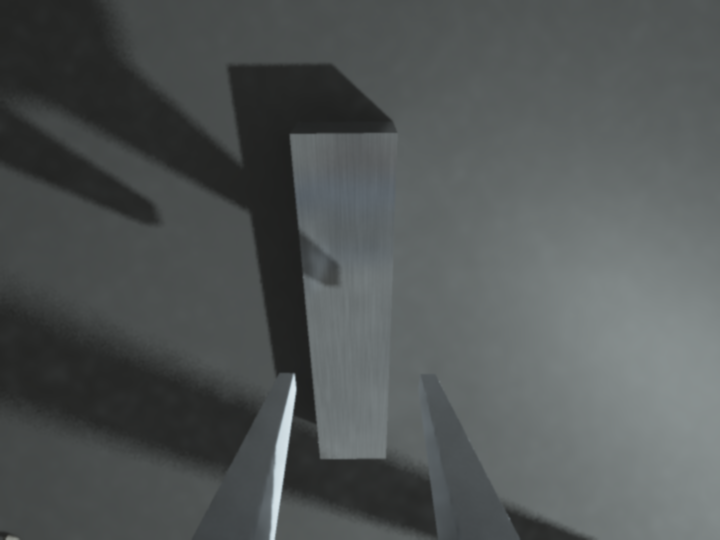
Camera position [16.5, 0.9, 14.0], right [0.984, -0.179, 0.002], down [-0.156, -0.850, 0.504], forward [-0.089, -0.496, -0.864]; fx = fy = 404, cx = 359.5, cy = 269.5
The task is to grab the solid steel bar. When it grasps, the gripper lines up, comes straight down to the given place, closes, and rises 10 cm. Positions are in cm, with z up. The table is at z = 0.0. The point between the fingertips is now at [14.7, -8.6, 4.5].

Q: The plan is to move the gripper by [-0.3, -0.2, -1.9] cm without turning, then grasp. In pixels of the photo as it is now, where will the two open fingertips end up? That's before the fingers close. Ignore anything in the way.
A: [295, 349] and [404, 349]

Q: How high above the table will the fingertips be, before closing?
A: 2.7 cm

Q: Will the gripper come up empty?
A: Yes

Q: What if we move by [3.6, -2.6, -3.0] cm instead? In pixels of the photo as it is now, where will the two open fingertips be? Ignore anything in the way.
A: [405, 360] and [502, 361]

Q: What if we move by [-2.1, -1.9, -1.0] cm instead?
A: [256, 404] and [364, 405]

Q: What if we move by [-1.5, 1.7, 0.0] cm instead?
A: [234, 348] and [365, 349]
